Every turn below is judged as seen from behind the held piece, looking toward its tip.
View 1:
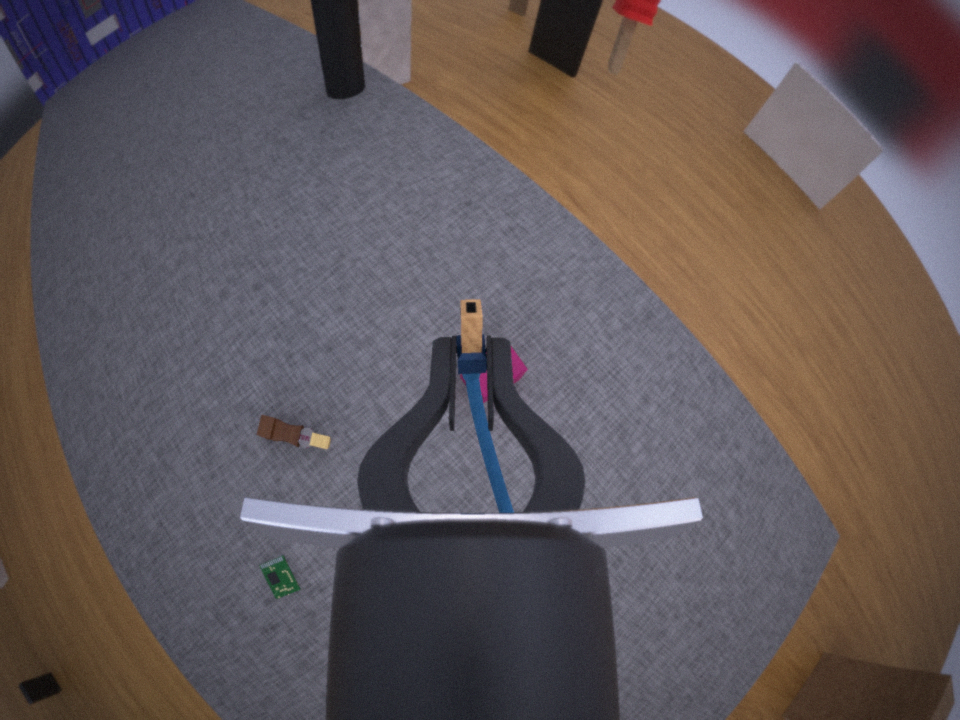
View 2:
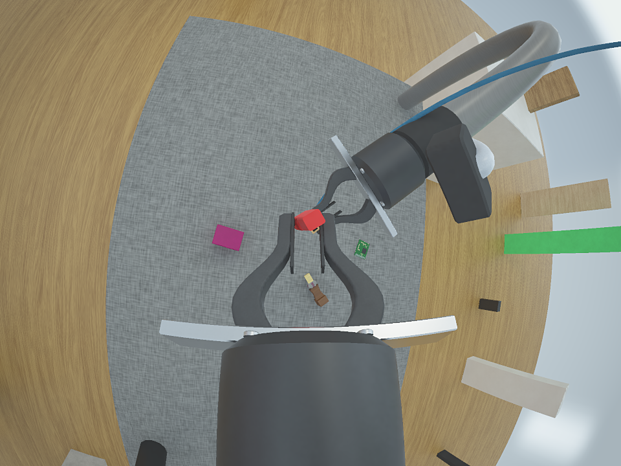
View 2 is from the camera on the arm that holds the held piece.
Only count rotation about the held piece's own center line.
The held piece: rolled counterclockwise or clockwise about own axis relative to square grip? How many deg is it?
counterclockwise, 30°

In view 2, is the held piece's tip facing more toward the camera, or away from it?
away
